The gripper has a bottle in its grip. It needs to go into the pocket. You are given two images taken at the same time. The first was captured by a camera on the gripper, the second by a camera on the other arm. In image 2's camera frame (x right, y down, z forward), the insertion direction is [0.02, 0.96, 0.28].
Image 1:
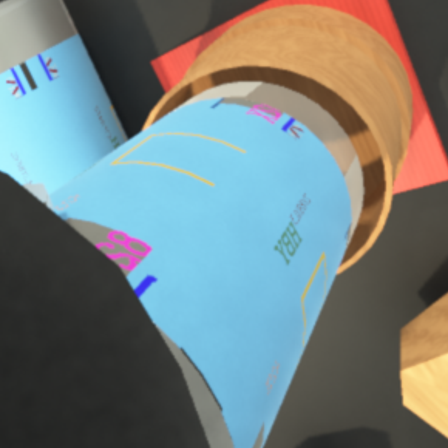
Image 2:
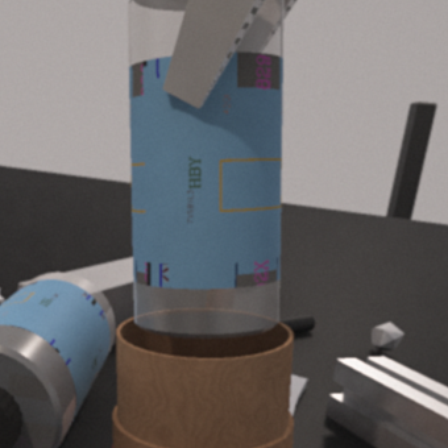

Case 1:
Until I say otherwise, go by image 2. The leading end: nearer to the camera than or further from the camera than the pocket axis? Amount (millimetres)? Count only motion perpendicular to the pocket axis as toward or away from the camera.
Further, 1 mm
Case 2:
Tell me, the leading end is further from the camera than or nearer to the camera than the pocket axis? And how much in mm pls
Further, 1 mm
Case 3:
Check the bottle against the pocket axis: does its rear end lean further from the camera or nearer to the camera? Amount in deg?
Further, 5°
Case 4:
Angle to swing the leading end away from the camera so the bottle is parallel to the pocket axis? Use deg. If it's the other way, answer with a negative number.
5
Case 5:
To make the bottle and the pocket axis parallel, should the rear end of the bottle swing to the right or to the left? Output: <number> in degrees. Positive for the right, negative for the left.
1
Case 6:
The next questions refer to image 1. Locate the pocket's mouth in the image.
(252, 184)
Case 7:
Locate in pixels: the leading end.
(251, 184)
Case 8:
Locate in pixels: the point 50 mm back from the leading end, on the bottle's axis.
(178, 270)
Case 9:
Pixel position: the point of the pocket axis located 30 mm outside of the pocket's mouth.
(221, 239)
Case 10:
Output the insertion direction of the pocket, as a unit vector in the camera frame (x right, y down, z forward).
[0.46, -0.49, 0.74]
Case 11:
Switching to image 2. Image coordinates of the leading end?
(205, 324)
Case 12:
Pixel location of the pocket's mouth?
(203, 331)
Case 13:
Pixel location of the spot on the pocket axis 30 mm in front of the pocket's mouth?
(204, 255)
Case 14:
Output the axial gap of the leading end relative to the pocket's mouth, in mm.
3 mm
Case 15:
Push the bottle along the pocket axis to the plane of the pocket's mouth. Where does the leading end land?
(205, 330)
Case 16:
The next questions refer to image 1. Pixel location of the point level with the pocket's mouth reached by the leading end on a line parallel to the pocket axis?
(253, 180)
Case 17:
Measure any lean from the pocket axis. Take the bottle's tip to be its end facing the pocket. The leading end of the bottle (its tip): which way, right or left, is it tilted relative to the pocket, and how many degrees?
Right, 5°
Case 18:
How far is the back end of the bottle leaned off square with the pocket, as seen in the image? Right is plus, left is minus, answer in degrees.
-5°
